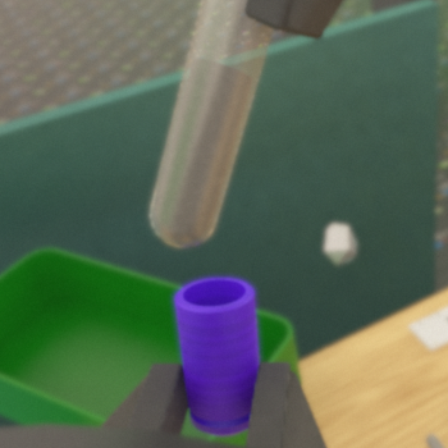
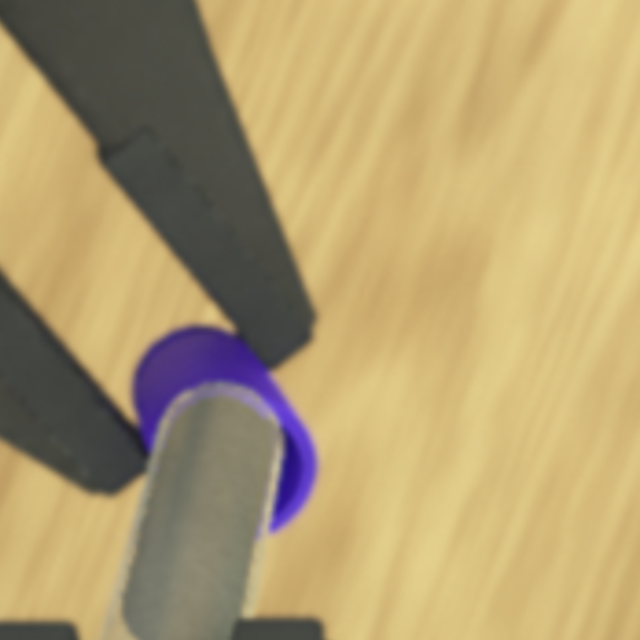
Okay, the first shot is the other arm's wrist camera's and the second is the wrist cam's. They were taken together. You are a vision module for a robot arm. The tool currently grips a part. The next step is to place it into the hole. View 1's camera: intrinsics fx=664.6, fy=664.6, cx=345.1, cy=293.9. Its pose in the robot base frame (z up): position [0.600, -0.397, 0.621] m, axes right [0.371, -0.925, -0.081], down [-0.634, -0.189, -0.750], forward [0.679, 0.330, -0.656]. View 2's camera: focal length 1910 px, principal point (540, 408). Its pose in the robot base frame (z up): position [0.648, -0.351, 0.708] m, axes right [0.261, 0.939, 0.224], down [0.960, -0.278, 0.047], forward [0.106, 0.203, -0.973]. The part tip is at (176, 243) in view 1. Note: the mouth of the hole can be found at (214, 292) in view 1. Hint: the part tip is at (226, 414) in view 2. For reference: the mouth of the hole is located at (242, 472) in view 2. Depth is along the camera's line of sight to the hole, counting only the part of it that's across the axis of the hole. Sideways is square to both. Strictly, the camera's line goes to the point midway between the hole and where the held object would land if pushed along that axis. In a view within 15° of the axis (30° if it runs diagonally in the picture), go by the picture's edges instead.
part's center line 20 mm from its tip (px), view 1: (214, 101)
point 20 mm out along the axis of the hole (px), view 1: (202, 166)
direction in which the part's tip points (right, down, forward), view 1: [-0.34, 0.85, 0.40]
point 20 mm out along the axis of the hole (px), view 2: (293, 566)
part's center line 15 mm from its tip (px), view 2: (200, 529)
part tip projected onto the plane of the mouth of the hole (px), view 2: (201, 368)
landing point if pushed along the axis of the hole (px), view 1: (185, 319)

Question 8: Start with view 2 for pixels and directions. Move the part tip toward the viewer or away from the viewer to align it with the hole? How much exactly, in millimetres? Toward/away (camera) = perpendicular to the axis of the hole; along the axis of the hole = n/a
9 mm away

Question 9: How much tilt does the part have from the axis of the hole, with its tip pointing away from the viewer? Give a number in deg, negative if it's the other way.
-4

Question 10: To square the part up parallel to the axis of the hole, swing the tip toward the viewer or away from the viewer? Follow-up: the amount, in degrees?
4 degrees away

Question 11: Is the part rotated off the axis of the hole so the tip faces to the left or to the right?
right

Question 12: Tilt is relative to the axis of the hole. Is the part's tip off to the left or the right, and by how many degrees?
The right, 20°

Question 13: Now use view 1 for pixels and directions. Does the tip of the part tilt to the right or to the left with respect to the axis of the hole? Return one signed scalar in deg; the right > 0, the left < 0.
-20

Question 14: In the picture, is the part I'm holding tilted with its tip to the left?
Yes

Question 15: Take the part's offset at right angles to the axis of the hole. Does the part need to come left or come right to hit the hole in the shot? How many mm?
Right, 5 mm

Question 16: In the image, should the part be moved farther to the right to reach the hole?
Yes

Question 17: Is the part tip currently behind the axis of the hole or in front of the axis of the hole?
in front
